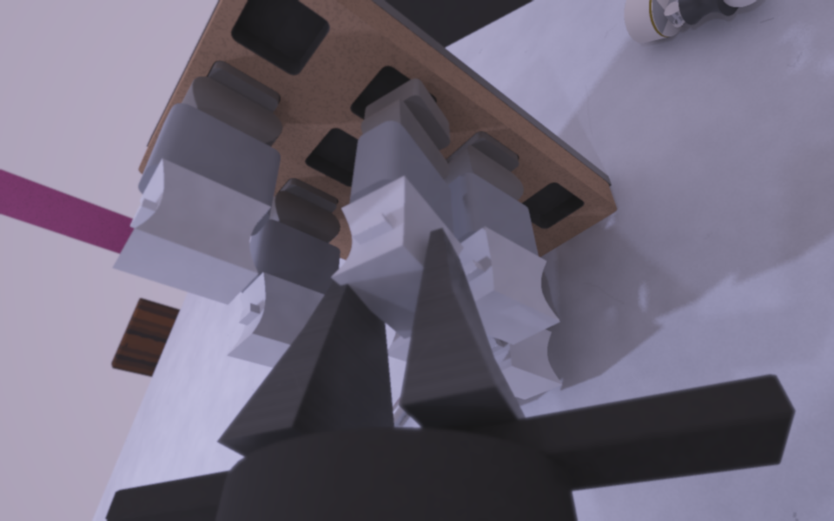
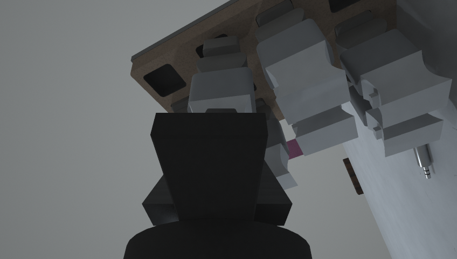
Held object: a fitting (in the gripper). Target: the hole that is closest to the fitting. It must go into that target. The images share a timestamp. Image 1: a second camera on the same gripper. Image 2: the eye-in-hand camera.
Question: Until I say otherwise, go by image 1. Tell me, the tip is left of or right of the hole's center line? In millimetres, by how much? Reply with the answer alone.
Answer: 4.8 mm right

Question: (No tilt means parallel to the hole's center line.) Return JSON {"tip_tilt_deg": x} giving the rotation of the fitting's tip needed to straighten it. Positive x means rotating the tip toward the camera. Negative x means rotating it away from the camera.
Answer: {"tip_tilt_deg": 6}

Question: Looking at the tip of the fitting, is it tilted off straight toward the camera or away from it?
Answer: Away

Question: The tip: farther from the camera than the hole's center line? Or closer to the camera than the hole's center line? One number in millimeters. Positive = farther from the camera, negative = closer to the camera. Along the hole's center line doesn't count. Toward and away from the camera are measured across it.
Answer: 1.5

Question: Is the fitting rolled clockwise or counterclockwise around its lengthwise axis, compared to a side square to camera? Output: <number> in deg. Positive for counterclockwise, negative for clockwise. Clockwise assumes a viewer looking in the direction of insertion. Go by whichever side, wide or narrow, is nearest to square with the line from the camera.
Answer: 35

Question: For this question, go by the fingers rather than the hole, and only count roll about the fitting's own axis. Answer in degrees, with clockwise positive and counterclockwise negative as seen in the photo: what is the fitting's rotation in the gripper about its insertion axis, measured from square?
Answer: -9°

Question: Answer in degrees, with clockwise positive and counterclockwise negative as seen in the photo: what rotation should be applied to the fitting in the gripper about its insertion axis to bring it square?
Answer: +9°

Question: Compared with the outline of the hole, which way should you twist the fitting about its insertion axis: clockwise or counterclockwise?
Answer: Twist it counterclockwise.

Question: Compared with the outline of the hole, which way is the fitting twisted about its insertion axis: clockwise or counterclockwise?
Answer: It's twisted clockwise.

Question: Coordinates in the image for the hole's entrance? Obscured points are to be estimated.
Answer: [393, 104]

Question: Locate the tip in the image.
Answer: [407, 115]

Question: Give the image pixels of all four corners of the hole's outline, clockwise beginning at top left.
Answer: [386, 63], [438, 100], [399, 140], [348, 109]

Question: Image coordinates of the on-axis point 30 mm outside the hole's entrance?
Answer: [393, 166]

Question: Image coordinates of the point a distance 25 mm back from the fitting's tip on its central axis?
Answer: [406, 161]

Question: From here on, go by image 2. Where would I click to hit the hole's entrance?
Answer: [217, 54]

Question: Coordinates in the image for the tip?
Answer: [223, 52]

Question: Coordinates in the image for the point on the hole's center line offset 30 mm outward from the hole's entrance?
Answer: [222, 83]

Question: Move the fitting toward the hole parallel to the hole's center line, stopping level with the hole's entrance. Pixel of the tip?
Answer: [222, 48]

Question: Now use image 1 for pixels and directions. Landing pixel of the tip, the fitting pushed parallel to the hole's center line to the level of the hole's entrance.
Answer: [407, 108]

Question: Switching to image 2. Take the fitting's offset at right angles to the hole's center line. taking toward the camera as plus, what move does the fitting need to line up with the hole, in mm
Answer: -3.3 mm

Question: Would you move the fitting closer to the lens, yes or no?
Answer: No
